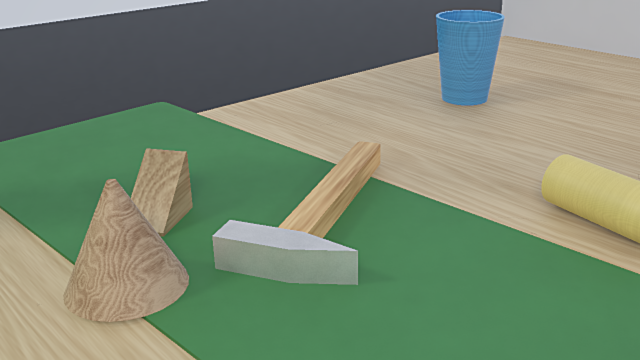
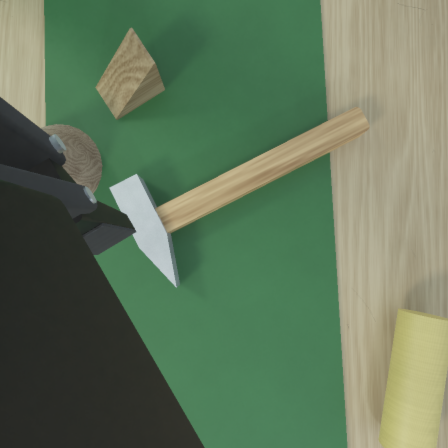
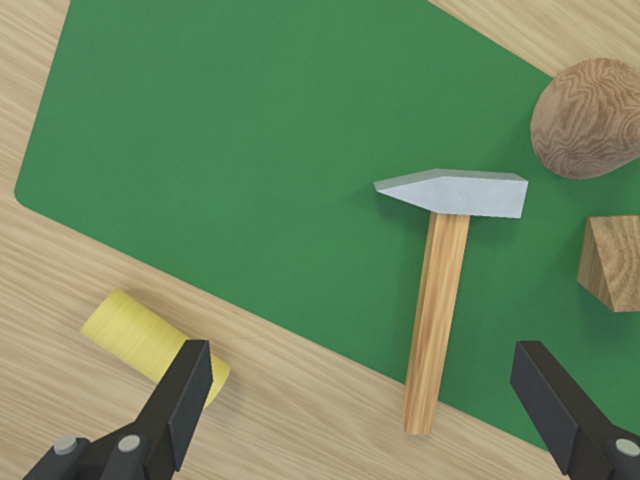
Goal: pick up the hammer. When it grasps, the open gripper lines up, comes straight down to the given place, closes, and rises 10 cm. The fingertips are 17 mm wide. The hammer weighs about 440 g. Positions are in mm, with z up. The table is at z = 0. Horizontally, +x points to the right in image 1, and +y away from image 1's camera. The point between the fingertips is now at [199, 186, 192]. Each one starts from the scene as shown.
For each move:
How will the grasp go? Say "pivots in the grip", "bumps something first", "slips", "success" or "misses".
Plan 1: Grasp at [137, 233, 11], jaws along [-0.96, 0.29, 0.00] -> success
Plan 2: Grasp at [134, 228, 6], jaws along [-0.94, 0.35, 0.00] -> success
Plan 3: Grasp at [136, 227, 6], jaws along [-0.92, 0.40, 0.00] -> success
